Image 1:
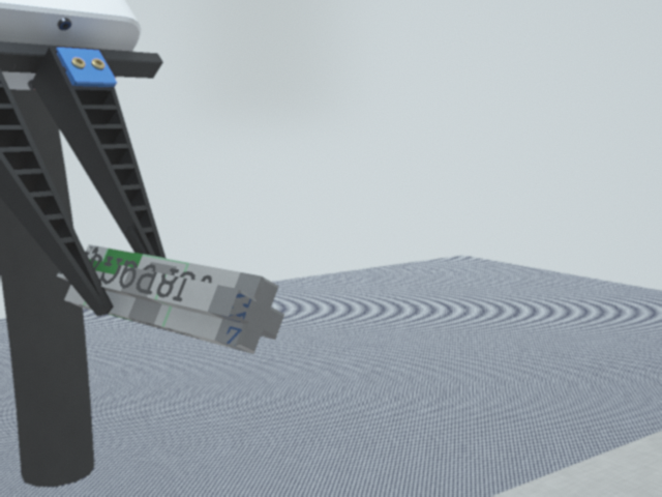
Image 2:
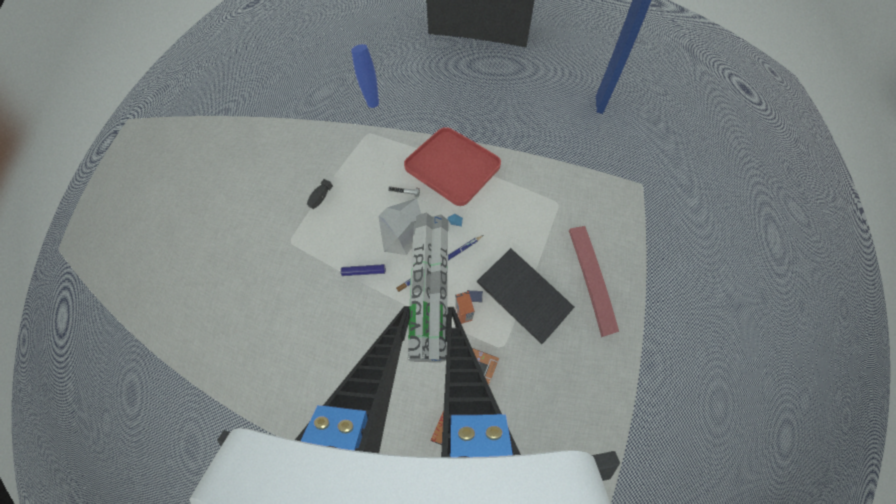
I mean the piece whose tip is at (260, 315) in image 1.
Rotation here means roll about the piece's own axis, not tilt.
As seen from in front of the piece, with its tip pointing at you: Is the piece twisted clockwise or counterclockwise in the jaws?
Clockwise
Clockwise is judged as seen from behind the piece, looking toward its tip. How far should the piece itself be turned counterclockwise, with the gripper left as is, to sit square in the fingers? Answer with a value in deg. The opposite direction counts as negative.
-29.9
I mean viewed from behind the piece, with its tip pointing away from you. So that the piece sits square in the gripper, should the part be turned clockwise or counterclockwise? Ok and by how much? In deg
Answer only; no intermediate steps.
Clockwise, 29.9°
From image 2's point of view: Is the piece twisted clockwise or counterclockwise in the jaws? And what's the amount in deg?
Counterclockwise, 29.9°
